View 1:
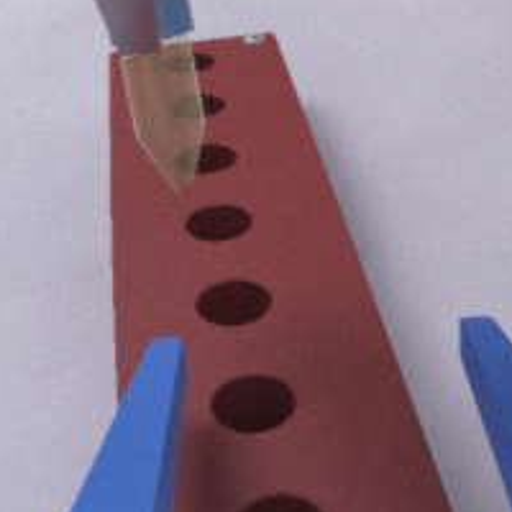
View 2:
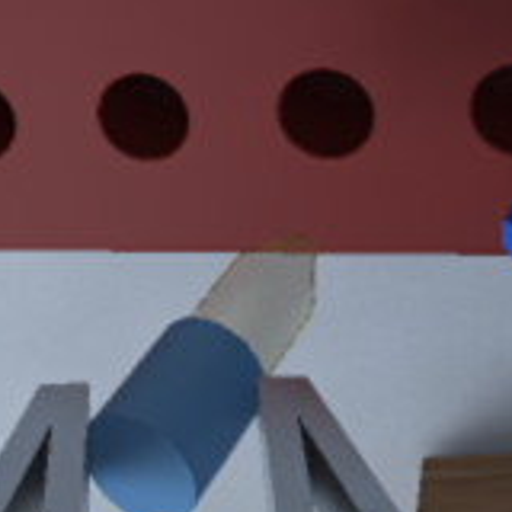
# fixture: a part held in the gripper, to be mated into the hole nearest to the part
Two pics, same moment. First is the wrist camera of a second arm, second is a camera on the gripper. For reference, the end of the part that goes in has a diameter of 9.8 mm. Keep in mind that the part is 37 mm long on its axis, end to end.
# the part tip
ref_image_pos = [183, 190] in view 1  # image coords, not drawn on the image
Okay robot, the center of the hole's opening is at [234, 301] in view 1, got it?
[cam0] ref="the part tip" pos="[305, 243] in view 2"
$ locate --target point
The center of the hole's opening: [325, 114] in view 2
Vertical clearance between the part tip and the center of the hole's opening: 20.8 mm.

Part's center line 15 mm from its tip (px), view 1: [162, 87]
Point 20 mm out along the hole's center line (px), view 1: [222, 190]
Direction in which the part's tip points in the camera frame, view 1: [0.14, 0.89, 0.43]
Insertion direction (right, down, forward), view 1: [0.01, 0.76, 0.65]
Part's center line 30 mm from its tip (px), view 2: [173, 421]
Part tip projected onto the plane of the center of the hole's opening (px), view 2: [330, 156]
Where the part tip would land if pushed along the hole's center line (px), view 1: [198, 306]
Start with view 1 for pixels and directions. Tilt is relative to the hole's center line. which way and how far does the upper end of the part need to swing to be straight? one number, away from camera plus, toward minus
-16°
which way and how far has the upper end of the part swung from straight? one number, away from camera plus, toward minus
+16°
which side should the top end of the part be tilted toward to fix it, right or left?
right
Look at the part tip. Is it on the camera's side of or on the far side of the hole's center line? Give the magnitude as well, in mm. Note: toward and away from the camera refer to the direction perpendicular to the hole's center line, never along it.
0 mm
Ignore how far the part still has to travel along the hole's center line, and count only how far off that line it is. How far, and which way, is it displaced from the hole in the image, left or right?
6 mm left
